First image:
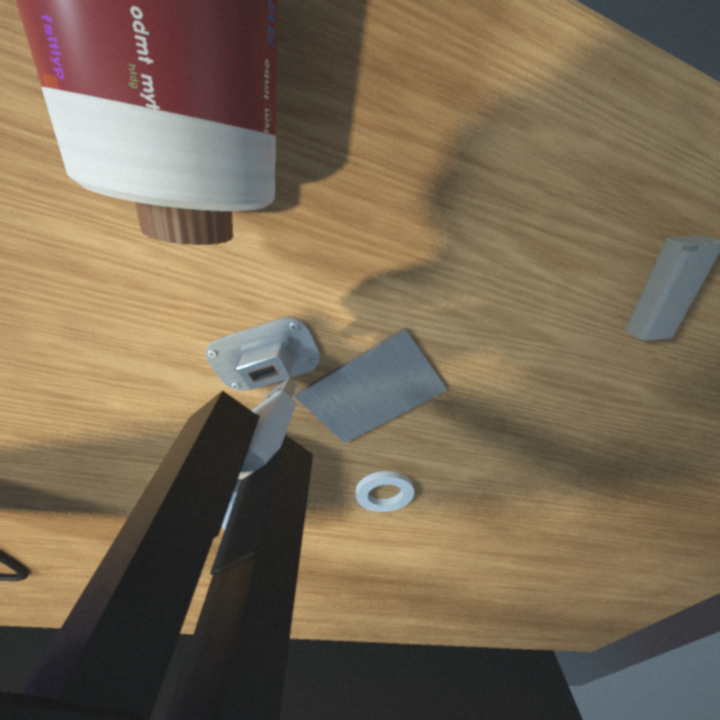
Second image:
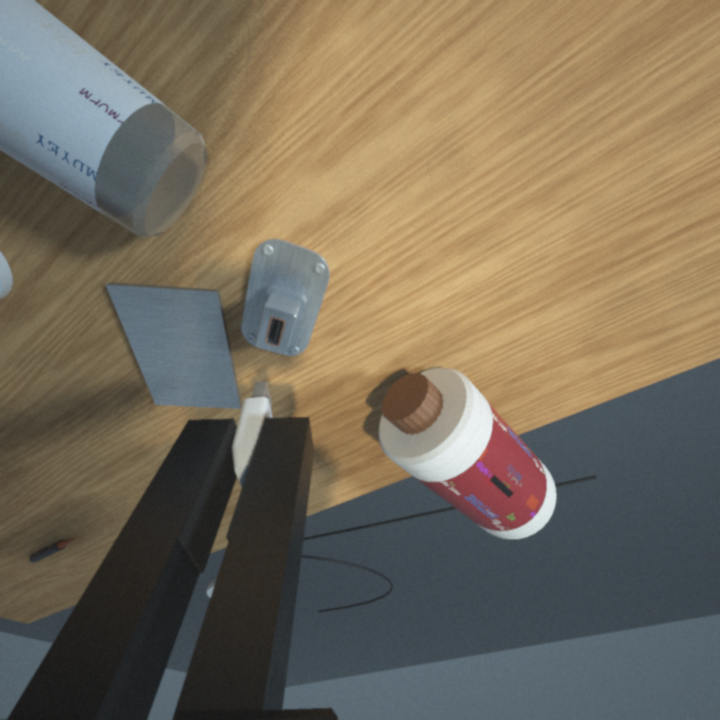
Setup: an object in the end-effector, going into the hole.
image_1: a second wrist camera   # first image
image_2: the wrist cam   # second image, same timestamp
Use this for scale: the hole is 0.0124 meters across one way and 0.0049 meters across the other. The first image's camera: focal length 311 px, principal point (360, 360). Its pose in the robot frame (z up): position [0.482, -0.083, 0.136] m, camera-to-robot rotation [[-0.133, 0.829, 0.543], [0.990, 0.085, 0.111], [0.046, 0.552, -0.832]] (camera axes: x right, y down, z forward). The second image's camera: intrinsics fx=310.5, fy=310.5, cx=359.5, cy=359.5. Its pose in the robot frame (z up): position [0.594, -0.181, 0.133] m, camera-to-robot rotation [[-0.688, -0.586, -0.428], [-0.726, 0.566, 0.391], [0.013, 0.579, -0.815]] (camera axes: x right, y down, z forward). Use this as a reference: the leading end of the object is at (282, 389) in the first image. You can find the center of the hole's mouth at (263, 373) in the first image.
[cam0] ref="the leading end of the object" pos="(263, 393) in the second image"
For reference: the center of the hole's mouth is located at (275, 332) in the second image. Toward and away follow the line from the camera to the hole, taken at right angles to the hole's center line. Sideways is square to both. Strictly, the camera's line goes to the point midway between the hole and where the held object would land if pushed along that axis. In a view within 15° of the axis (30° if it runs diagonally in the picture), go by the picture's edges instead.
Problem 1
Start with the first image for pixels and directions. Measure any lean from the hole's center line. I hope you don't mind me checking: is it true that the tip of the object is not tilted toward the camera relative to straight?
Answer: Yes
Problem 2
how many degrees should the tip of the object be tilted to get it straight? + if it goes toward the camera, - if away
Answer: +3°
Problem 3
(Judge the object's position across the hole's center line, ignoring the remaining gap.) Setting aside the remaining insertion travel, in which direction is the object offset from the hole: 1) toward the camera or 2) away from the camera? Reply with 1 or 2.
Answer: 1
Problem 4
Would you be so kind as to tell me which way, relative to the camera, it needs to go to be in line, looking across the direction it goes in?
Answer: Away from the camera
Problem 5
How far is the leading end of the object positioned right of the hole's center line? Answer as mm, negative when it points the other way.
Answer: 9.4
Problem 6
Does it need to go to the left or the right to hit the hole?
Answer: left
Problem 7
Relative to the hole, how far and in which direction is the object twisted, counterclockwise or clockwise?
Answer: It's twisted 21° counterclockwise.
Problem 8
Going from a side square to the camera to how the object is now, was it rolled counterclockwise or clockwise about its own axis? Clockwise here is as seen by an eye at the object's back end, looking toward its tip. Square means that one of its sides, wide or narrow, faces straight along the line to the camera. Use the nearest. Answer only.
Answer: clockwise
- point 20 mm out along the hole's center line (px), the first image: (252, 402)
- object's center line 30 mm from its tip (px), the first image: (256, 444)
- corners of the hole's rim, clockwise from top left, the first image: (248, 373), (273, 365), (278, 373), (253, 381)
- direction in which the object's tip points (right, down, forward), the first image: [0.05, -0.48, 0.88]
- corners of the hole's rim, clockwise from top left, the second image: (272, 317), (283, 321), (277, 345), (266, 342)
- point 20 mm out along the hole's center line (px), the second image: (263, 359)
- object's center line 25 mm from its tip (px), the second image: (255, 442)
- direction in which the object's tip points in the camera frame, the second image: [-0.14, -0.56, 0.82]
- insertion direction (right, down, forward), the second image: [-0.01, -0.58, 0.81]
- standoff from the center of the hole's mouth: 21.3 mm
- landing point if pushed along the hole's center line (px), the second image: (275, 361)
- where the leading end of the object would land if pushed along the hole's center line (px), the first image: (290, 358)
